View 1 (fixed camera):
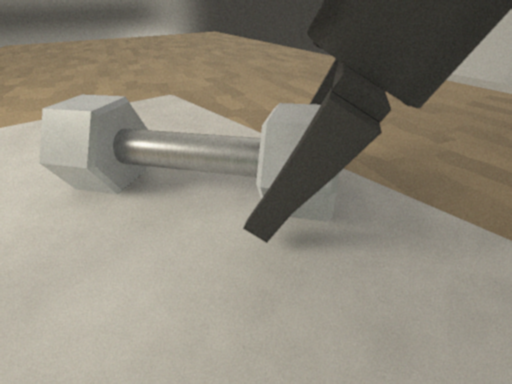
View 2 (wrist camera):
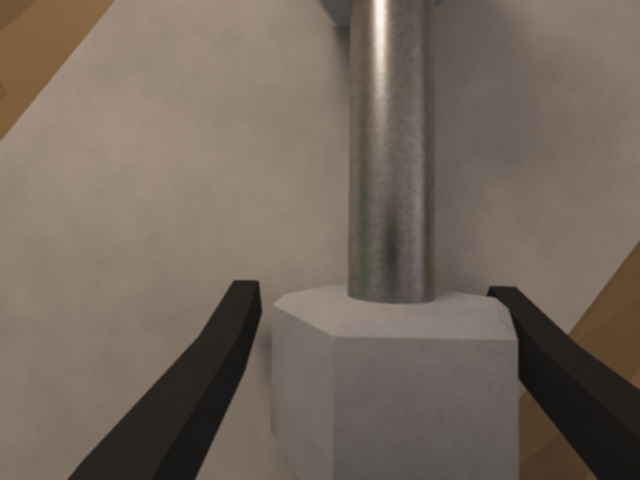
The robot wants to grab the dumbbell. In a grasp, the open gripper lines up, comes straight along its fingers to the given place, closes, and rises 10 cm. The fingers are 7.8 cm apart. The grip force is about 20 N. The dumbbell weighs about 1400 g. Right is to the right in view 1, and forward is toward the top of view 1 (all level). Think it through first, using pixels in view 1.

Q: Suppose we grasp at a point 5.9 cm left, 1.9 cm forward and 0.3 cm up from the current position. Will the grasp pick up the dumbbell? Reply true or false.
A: Open fingertips: (157, 202) and (209, 148)
Their height above the table: 1.3 cm
Way in: clear.
The fingers overlap it by 3.6 cm from their tips.
Width at the pads: 2.3 cm
Once gripped, the pads press on it head-on.
Weight: about 1400 g
Center of mass: (192, 152)
The pads can hold that.
Answer: true
